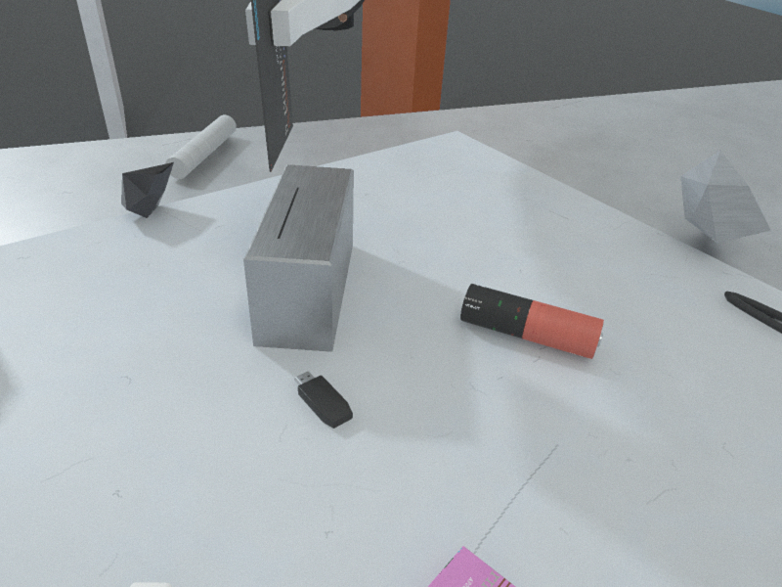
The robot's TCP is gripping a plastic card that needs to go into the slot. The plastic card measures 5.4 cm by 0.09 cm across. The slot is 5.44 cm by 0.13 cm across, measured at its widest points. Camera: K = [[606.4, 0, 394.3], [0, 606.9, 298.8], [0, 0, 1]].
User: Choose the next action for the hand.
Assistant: Shift the plastic card 1 mm right and 3 mm closer to the camera. Then guide it straight in.
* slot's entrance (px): (288, 211)
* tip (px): (282, 147)
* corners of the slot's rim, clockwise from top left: (296, 188), (299, 188), (280, 237), (277, 237)
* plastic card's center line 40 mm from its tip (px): (274, 61)
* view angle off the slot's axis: 61°
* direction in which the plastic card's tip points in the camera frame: [-0.02, 0.80, 0.60]
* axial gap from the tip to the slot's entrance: 33 mm
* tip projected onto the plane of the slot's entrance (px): (285, 208)
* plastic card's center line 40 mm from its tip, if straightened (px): (276, 61)
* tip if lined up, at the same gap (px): (285, 149)
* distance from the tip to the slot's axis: 3 mm
